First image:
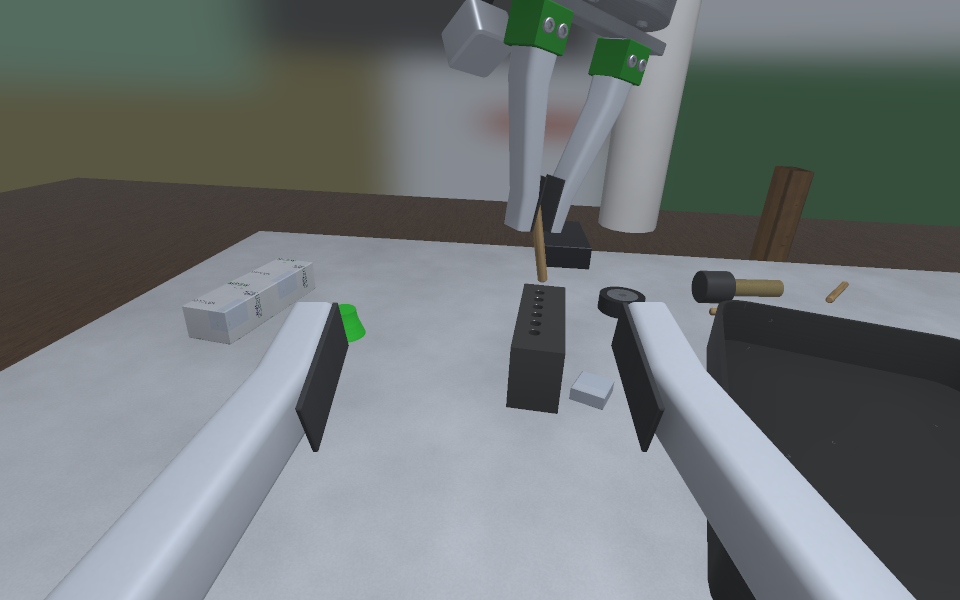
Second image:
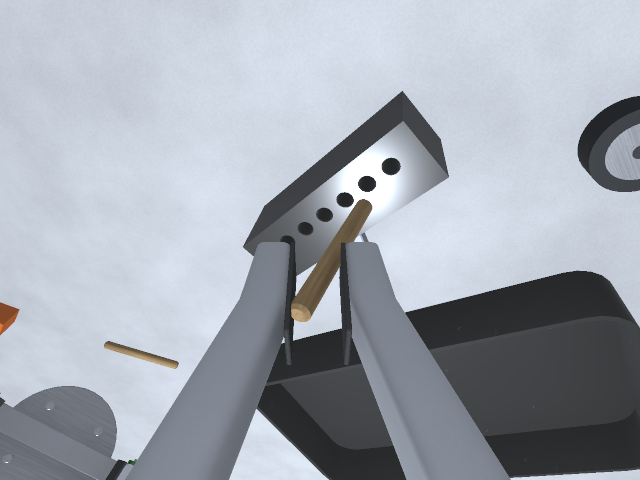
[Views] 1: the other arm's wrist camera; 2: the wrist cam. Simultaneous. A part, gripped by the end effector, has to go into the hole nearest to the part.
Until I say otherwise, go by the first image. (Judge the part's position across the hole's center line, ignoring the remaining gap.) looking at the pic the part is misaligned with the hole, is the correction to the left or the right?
to the left
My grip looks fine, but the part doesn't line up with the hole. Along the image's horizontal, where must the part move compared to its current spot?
To the left of it.
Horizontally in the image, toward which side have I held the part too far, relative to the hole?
The right.
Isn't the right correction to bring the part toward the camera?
No
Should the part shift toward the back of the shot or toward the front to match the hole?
Toward the back
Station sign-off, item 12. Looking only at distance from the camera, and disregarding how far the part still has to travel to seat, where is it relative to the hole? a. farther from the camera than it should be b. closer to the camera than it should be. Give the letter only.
b
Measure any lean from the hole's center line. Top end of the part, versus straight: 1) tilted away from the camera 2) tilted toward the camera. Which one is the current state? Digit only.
2
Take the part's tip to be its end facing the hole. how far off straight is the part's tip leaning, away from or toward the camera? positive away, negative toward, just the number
+7°
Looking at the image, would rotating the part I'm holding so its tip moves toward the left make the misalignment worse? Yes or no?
No
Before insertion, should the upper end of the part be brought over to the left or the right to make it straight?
right
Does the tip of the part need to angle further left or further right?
Further left
